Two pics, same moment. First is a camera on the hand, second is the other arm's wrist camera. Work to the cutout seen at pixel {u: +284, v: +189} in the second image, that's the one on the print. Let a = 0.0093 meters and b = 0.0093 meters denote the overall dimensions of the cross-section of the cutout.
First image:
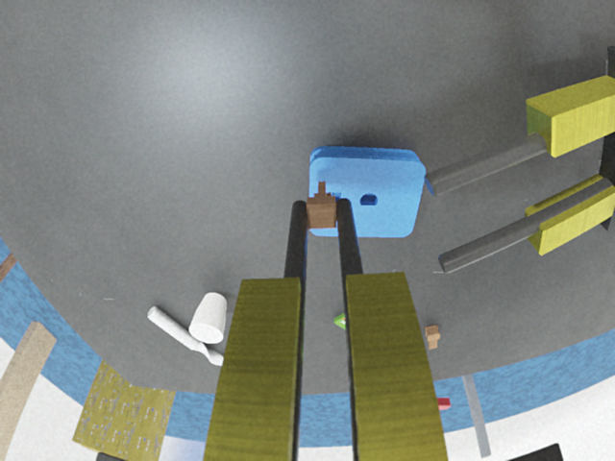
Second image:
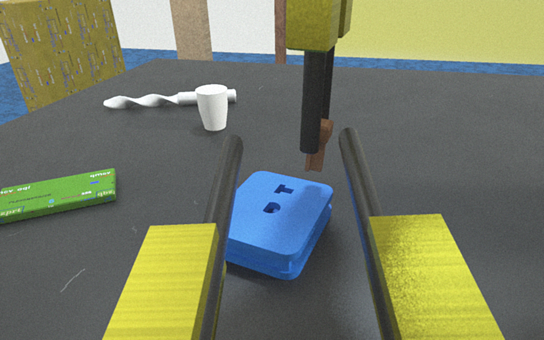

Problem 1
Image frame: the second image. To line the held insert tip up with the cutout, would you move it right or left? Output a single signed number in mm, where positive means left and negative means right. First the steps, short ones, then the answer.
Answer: Tip at (313, 169), cutout at (284, 189)
Gap along the axis ≈ 11.6 mm
Pushed straight in, it lands at (313, 188)
Its miss has a component of 28.2 px right
Scale that way ≈ 1.84 px/mm
Offset = 28.2 / 1.84 = 15.3 mm
Answer: 15.3

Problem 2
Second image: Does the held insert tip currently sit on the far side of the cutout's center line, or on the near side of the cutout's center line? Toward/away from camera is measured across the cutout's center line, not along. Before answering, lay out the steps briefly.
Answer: The second image: tip at (313, 169), cutout at (284, 189)
The first image: tip at (322, 188), cutout at (336, 200)
Let g be the gap along the axis, d the offset away from the second image's camera, and s the offset to the right in the second image
s ≈ 15.3 mm
In the second image it looks 10.7 mm out along the axis: 0.84 g + 0.55 d - 0.03 s = 10.7
In the first image it looks -5.9 mm across the axis (right is positive): -0.97 d - 0.22 s = -5.9
Solving: g = 11.6 mm, d = 2.6 mm
Answer: Far side

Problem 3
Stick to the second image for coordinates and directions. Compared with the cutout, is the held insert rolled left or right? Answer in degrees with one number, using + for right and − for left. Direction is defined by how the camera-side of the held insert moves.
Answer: 5
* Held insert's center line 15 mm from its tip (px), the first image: (322, 203)
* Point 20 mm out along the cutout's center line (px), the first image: (338, 222)
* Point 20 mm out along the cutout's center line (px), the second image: (284, 157)
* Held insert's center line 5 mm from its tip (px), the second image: (315, 161)
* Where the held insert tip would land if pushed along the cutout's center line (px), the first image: (321, 177)

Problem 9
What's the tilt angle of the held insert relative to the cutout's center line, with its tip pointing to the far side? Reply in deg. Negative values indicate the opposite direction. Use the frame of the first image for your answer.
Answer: 4

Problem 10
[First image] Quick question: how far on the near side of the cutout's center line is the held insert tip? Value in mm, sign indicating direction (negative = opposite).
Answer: 14.1
